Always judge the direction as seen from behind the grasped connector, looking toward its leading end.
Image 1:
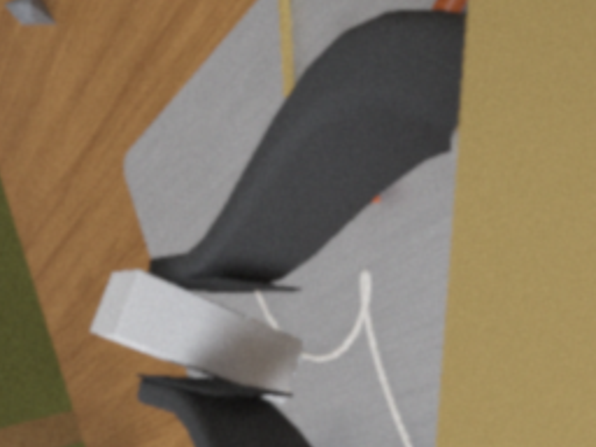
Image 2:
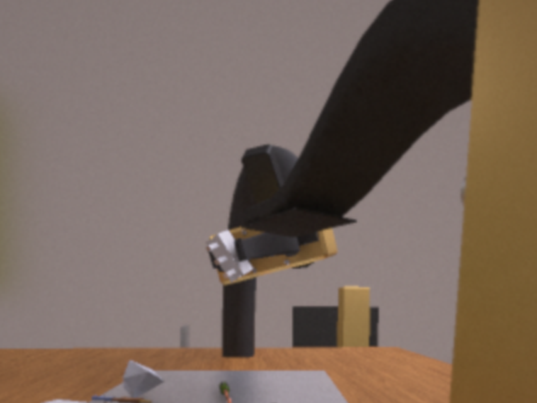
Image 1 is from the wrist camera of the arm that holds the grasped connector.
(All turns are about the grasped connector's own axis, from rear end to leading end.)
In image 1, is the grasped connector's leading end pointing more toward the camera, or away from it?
away
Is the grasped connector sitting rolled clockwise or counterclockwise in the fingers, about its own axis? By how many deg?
17 deg clockwise
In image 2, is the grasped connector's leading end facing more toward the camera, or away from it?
toward
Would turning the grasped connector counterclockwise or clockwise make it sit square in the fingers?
counterclockwise
